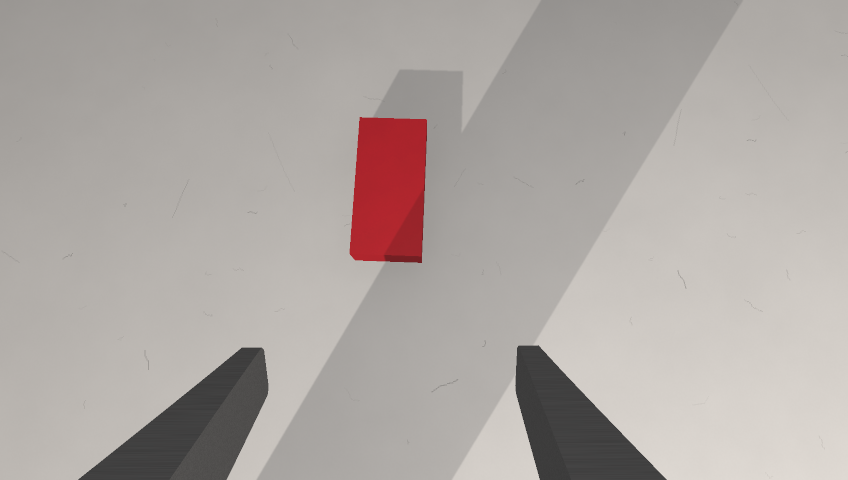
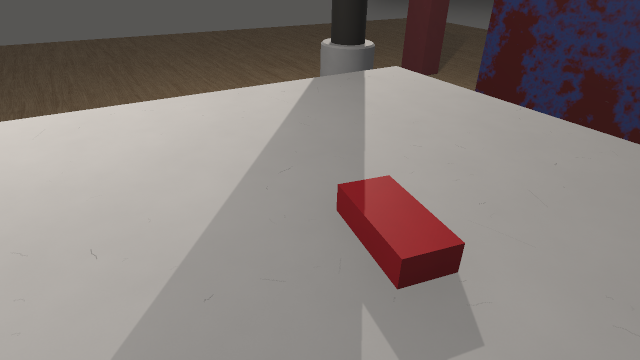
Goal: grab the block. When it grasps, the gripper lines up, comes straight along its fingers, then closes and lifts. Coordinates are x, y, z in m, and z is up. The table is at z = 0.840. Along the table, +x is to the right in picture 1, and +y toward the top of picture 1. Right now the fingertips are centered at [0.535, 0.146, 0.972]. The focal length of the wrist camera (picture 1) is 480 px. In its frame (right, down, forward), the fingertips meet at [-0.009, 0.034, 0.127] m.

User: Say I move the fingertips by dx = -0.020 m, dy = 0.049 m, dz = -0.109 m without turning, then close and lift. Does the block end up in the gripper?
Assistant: No.
